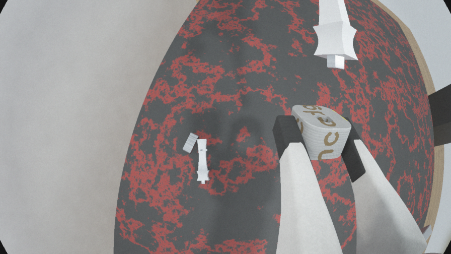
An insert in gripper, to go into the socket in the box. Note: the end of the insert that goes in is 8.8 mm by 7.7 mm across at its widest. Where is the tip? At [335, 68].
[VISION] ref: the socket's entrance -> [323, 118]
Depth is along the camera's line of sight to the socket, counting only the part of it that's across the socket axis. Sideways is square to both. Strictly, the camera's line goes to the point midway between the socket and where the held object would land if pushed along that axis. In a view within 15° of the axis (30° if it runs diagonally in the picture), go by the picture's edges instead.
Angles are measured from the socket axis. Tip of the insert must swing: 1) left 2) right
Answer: 1
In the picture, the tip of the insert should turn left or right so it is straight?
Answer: left
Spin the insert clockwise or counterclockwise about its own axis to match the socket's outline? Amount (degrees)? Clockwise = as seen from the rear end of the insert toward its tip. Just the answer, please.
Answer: clockwise, 17°
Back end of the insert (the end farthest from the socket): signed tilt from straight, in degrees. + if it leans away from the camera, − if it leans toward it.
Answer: 7°
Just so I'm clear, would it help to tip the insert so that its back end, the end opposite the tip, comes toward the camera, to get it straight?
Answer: Yes
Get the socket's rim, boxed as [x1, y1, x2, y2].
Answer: [313, 113, 332, 122]
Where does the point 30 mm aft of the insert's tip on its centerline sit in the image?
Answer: [332, 5]
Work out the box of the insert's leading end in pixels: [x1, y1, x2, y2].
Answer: [327, 67, 343, 70]
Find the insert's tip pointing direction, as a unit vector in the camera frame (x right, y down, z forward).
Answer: [0.01, 0.95, 0.31]
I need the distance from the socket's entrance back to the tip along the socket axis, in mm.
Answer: 23 mm
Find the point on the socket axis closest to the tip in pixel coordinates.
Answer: [333, 68]
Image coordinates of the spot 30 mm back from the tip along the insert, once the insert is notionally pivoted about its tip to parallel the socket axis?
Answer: [338, 2]
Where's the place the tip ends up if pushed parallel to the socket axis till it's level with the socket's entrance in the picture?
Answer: [326, 118]
